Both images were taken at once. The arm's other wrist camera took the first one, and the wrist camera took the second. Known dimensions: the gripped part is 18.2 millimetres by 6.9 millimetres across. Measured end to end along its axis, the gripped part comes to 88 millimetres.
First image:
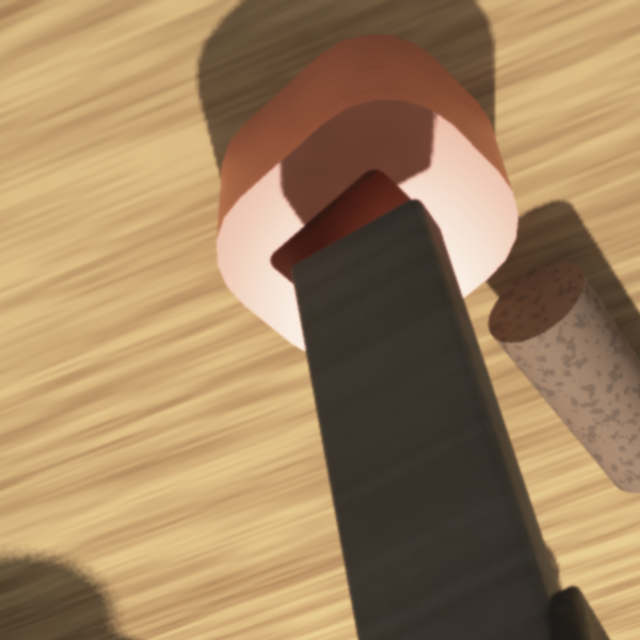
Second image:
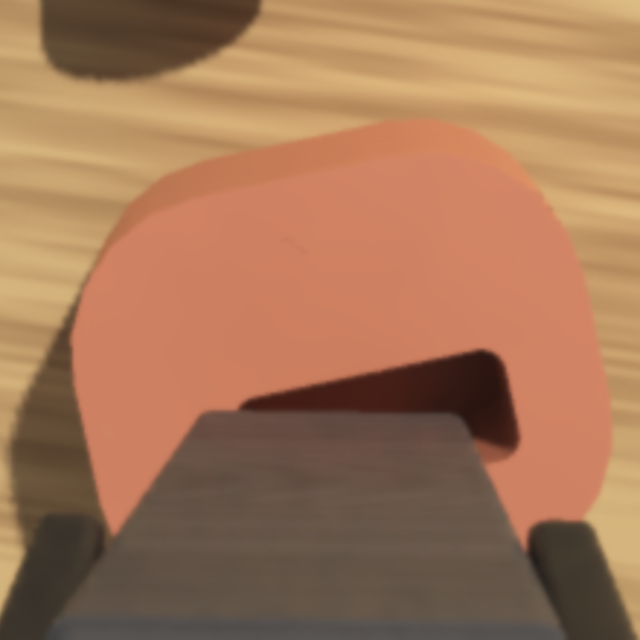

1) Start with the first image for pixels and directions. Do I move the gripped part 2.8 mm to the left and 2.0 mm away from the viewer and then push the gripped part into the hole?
Not yet. Tilt the gripped part's tail end 5° to the left and 7° toward the viewer, pivoting on its tip. Turn it 13° anticlockwise, as seen from its tail end. Then make that move, and push it straight in.
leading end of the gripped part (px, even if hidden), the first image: (365, 247)
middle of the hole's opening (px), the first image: (341, 232)
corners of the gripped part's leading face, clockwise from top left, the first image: (295, 265), (413, 199), (434, 228), (318, 292)
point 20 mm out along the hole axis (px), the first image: (348, 319)
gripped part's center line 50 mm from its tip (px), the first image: (445, 562)
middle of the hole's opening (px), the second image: (377, 429)
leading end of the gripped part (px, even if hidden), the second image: (330, 462)
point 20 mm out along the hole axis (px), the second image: (387, 503)
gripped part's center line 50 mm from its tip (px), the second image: (320, 568)
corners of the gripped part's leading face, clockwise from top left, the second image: (207, 421), (454, 425), (453, 503), (206, 500)
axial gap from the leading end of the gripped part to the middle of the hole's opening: 7.5 mm
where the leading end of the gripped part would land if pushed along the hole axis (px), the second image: (328, 436)
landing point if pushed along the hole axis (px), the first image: (361, 217)
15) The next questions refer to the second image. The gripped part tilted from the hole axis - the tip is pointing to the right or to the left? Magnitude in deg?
right, 1°
